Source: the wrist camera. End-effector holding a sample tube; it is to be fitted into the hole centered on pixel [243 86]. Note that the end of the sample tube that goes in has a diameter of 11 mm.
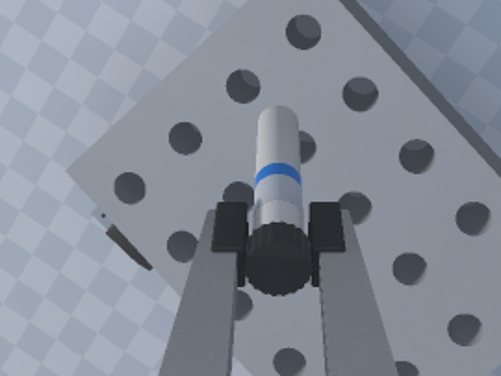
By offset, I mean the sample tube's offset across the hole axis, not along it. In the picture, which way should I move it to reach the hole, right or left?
left
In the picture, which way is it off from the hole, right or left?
right
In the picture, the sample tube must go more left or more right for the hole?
More left
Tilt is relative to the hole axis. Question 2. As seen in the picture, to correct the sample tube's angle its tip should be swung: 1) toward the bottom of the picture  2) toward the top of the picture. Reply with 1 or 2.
1
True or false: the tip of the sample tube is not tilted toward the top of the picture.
False
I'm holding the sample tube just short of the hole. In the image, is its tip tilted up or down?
Up
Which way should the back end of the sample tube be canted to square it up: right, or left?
It should be canted left.
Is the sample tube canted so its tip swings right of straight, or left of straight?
Left
